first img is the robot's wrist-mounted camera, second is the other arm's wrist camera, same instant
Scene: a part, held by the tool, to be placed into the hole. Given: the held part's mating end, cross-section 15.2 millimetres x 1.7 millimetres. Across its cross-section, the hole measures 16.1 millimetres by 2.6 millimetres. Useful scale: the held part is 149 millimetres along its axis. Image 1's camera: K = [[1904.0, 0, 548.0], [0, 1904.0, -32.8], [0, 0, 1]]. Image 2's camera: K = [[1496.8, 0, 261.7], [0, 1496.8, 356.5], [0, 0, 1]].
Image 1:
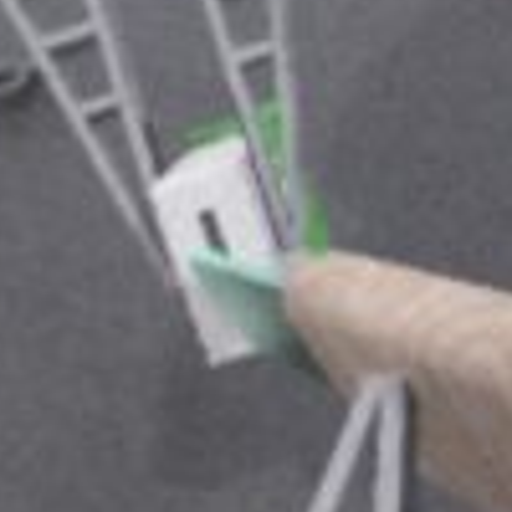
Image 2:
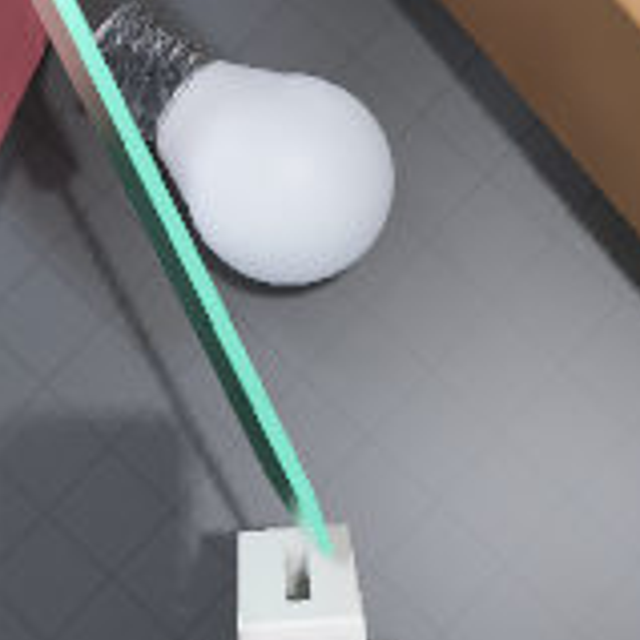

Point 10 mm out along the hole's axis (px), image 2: (289, 482)

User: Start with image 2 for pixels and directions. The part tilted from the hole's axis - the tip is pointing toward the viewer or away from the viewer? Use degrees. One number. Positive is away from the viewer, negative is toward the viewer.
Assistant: -1
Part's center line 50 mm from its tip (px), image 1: (311, 332)
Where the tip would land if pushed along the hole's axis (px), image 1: (212, 289)
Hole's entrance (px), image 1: (223, 264)
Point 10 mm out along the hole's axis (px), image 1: (215, 278)
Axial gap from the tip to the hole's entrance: 1.5 mm
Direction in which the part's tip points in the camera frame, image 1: [-0.39, 0.06, 0.92]
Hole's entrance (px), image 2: (296, 570)
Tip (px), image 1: (211, 291)

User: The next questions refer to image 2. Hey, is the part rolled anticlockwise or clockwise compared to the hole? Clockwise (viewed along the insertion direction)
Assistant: Anticlockwise
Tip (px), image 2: (318, 545)

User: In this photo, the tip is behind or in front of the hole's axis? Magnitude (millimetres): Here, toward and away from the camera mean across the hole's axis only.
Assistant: Behind, 2.8 mm

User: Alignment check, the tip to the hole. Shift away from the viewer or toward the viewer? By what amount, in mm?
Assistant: Toward, 2.8 mm

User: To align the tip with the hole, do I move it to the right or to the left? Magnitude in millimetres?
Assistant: Left, 2.6 mm

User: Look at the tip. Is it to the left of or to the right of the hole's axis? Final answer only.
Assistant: Right
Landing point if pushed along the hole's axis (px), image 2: (319, 558)

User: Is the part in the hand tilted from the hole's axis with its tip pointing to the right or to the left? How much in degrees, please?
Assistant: Right, 21 degrees

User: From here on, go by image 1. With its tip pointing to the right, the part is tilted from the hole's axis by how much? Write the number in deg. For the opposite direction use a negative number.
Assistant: -20

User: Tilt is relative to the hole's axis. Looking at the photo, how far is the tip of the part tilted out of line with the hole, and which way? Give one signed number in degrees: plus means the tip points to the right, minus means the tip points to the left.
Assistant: -20°
